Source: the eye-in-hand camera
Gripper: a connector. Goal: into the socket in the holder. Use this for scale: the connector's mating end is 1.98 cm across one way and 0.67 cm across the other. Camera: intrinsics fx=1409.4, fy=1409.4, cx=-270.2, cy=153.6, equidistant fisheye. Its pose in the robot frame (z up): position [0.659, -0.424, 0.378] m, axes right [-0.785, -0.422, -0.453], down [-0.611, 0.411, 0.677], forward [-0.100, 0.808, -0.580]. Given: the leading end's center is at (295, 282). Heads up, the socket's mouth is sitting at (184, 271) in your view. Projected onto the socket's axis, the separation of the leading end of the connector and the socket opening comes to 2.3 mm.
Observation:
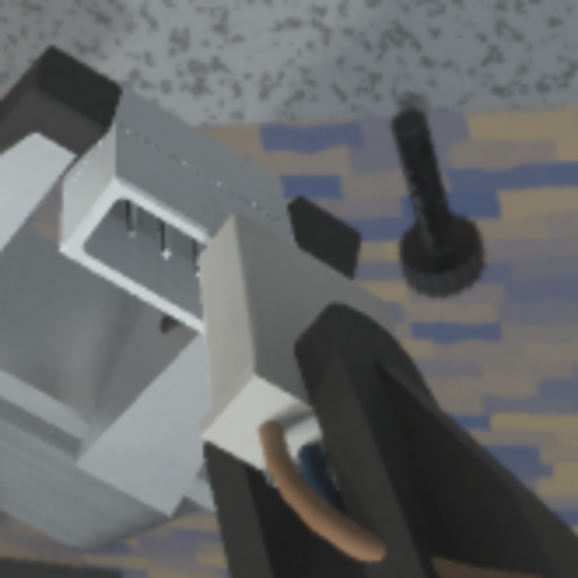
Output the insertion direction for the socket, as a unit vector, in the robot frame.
[0.00, 0.42, -0.91]
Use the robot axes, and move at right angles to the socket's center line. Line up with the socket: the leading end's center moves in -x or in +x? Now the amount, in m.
+x, 0.0079 m
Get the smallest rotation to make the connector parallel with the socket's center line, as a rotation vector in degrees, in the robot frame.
[0, 0, 0]
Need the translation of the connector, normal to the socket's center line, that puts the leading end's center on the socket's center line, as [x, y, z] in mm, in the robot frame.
[7.9, 7.0, 3.2]
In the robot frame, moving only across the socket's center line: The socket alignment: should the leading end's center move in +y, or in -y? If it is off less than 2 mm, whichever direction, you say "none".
+y
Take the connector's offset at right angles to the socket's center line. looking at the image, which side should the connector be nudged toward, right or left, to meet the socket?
left
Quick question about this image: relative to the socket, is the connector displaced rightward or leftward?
It's displaced rightward.
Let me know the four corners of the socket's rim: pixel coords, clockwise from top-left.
(119, 194), (287, 293), (243, 345), (78, 249)
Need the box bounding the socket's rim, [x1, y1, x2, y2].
[78, 194, 287, 345]
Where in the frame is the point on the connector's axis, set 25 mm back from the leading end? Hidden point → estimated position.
(325, 439)
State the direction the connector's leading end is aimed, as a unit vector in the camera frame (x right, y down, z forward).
[0.23, -0.44, 0.87]
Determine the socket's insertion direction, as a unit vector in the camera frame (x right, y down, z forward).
[0.23, -0.44, 0.87]
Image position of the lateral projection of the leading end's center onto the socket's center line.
(185, 284)
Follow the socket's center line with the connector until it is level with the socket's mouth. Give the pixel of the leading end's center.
(292, 269)
